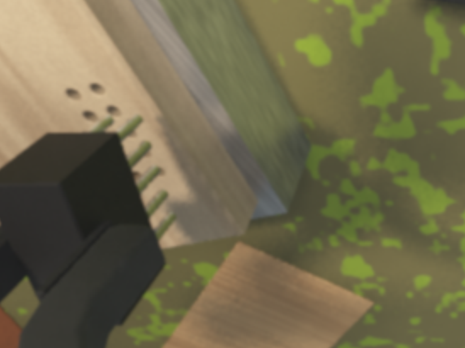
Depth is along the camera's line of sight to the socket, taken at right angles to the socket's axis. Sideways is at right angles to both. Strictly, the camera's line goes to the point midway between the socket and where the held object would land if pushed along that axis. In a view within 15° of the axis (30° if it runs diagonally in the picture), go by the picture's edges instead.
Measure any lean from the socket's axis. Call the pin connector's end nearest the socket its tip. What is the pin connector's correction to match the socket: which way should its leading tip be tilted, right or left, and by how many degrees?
Left, 6.4 degrees

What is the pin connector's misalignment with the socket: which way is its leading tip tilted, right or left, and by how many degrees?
Right, 6.4 degrees

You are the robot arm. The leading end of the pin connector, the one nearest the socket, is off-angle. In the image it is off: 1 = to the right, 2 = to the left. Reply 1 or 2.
1

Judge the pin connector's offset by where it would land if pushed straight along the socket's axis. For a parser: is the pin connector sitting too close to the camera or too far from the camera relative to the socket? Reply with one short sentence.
It is too close to the camera.

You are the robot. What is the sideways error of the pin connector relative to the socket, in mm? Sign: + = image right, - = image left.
+6.6 mm

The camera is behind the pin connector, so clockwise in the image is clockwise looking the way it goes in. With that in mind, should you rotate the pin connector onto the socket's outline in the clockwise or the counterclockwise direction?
Rotate it in the counterclockwise direction.

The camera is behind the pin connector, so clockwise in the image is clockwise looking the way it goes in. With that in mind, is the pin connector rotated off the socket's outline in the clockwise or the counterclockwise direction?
It's rotated off in the clockwise direction.

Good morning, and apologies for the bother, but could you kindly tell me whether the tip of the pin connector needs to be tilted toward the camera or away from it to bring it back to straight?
Toward

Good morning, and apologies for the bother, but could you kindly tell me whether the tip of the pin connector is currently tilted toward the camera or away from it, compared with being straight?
Away
